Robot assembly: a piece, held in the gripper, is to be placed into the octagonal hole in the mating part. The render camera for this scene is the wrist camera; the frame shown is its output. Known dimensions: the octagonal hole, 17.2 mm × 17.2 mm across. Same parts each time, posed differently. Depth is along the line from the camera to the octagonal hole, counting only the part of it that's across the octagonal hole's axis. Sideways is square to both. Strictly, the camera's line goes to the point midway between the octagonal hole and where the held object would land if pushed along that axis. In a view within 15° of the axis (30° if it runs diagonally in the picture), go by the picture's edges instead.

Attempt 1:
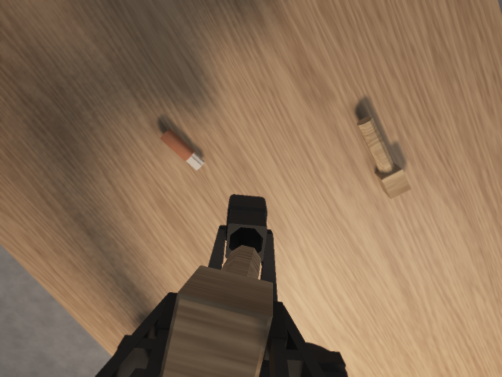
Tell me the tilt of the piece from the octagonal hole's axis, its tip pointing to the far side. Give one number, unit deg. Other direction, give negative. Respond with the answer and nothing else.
15

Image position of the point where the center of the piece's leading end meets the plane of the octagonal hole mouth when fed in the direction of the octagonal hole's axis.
(244, 250)

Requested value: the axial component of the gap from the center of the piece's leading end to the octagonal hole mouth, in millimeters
11.3

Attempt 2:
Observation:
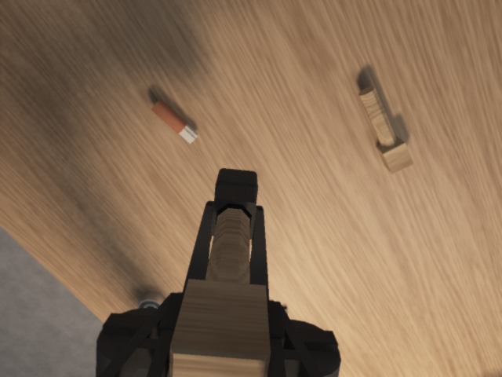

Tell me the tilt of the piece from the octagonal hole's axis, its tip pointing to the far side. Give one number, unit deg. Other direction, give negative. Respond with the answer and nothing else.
0

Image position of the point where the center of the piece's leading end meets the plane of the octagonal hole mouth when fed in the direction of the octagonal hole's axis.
(233, 220)

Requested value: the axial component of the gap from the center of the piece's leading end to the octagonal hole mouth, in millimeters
2.7

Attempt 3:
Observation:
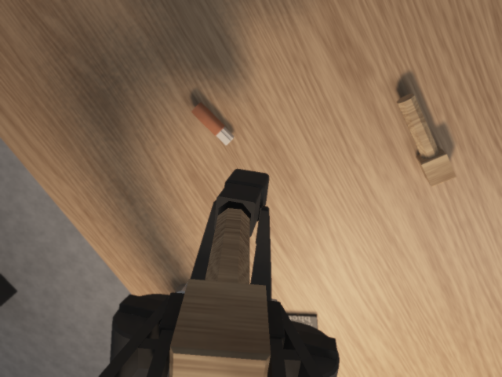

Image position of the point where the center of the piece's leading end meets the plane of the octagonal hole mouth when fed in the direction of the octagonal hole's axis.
(238, 212)

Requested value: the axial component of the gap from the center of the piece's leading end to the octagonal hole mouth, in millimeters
11.7

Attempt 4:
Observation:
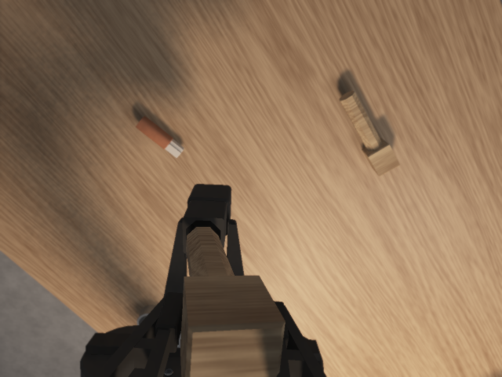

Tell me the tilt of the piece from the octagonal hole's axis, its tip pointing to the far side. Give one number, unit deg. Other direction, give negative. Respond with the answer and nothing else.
11

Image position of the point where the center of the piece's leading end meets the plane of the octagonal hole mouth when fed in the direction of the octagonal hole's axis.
(203, 237)

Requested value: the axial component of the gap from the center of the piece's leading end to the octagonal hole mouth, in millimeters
4.1

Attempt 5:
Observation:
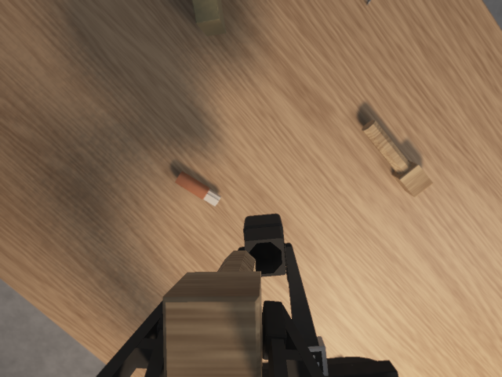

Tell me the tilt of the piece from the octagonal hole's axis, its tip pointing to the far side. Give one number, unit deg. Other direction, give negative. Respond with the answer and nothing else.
11

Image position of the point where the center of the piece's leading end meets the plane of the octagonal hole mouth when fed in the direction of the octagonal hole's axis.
(241, 258)

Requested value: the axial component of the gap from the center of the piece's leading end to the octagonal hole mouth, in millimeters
9.3
